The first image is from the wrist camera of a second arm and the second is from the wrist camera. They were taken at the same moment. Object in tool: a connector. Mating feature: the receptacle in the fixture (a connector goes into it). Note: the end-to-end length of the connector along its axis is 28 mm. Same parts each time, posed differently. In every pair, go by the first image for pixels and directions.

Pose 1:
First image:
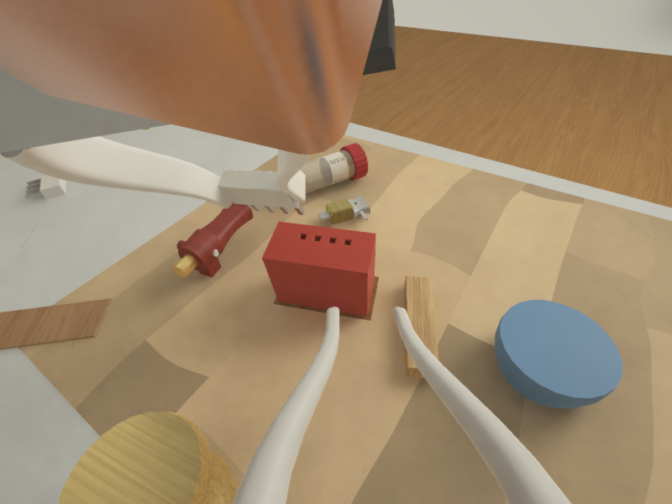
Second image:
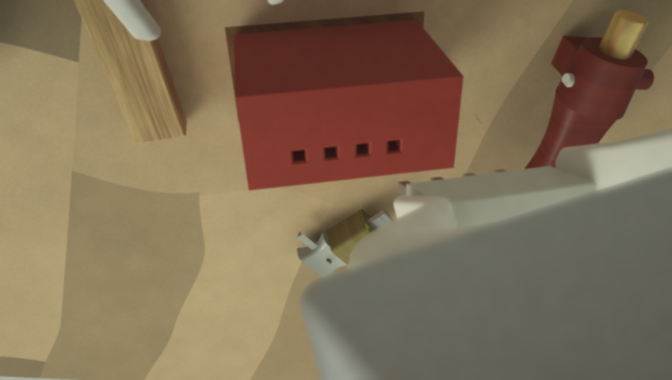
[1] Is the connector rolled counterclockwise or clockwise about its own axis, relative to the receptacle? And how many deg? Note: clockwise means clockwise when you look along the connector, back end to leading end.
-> 3 degrees clockwise

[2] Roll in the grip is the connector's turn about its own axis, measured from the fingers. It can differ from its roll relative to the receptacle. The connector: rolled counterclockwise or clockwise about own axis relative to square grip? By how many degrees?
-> 9 degrees clockwise
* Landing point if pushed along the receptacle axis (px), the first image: (285, 233)
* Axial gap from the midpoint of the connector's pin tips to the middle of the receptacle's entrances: 16 mm

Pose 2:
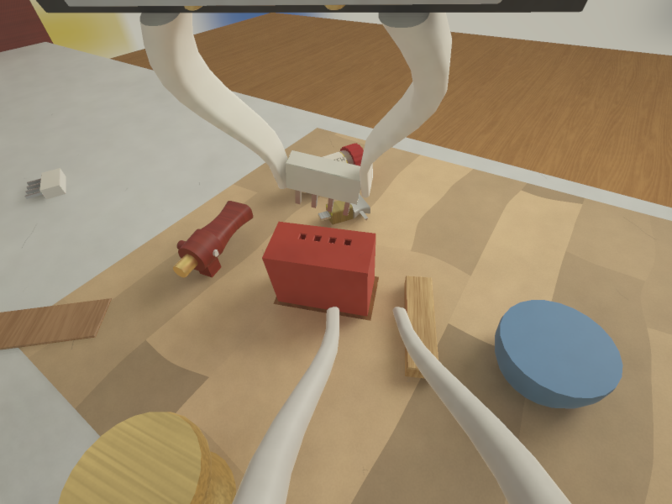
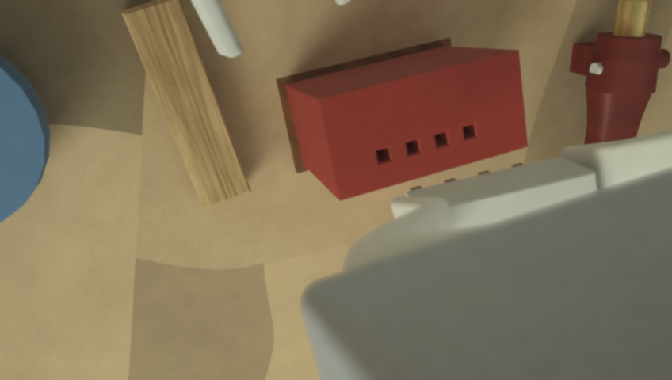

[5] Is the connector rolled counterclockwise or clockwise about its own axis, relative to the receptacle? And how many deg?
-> 0 degrees

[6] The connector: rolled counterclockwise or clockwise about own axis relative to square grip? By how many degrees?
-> 0 degrees
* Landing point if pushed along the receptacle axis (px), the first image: (325, 230)
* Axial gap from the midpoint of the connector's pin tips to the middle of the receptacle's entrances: 16 mm

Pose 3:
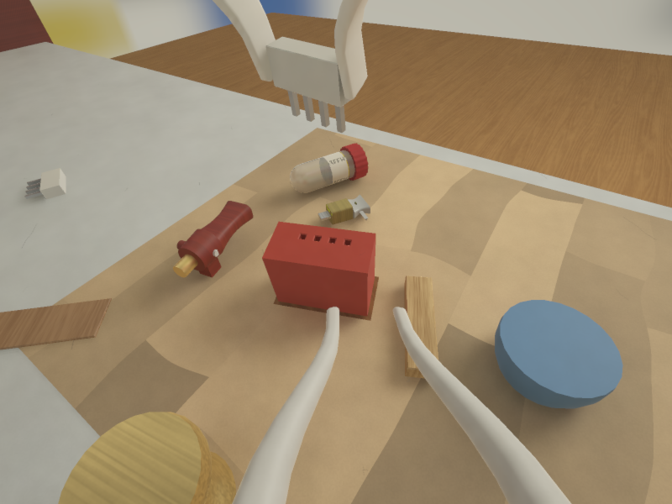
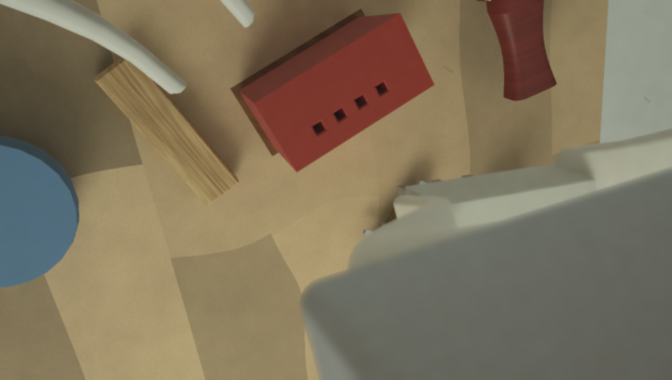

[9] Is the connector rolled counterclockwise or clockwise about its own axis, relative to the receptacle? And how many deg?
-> 25 degrees clockwise

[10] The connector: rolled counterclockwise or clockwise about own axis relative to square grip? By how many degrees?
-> 8 degrees clockwise
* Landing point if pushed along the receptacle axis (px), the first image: (329, 222)
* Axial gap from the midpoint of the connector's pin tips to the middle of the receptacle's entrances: 58 mm

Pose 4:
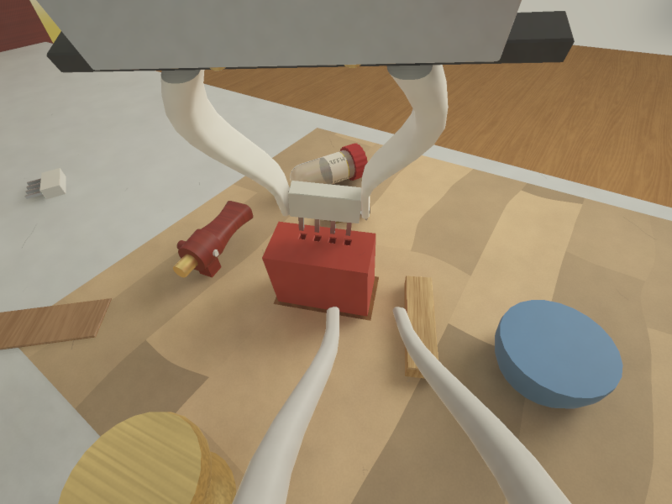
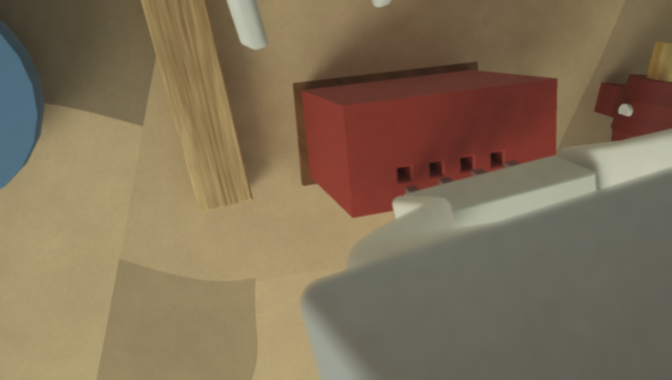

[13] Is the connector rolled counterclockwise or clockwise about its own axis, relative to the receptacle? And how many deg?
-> 7 degrees counterclockwise

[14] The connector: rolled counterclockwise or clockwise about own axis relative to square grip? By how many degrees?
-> 0 degrees
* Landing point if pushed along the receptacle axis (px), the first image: (325, 236)
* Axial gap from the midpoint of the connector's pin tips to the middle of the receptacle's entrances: 4 mm

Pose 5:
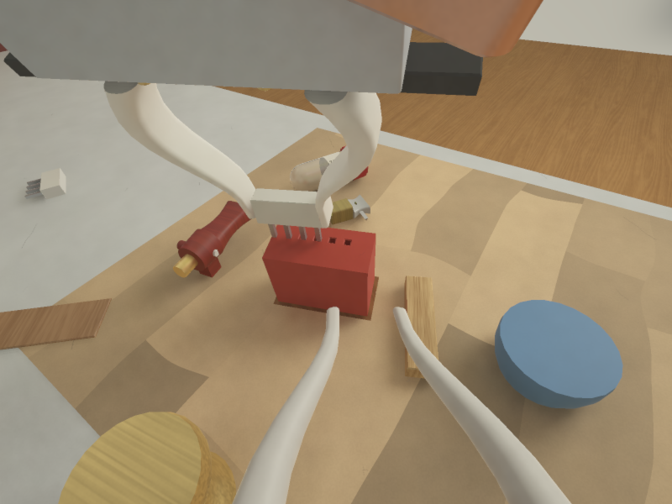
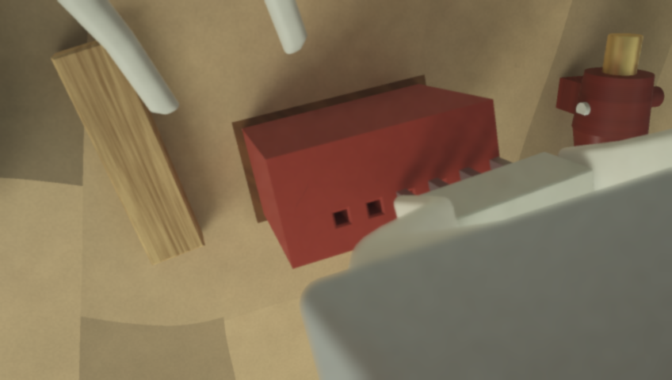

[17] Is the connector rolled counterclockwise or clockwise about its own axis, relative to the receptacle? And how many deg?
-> 2 degrees counterclockwise

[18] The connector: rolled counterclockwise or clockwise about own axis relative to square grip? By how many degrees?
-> 2 degrees counterclockwise
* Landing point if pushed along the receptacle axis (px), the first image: (297, 239)
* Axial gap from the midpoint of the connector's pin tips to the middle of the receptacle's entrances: 1 mm

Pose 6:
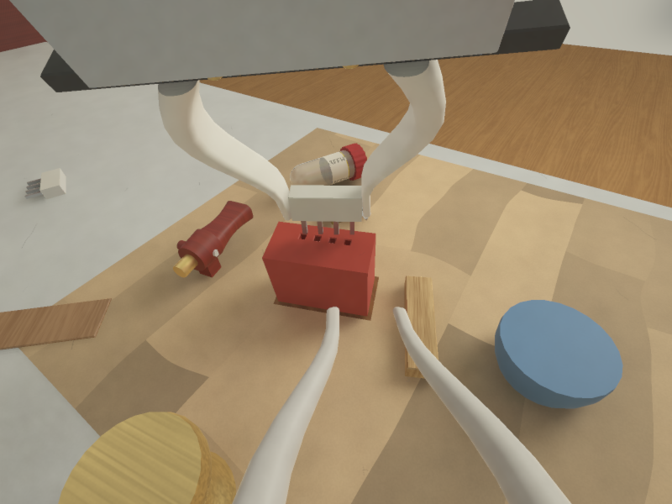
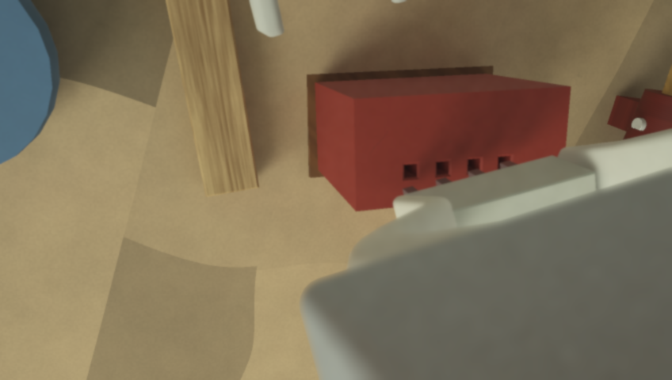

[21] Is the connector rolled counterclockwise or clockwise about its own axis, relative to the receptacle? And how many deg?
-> 10 degrees counterclockwise

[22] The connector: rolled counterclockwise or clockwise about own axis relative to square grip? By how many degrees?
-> 0 degrees
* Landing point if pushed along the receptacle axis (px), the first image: (329, 236)
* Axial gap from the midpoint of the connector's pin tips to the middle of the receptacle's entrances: 3 mm
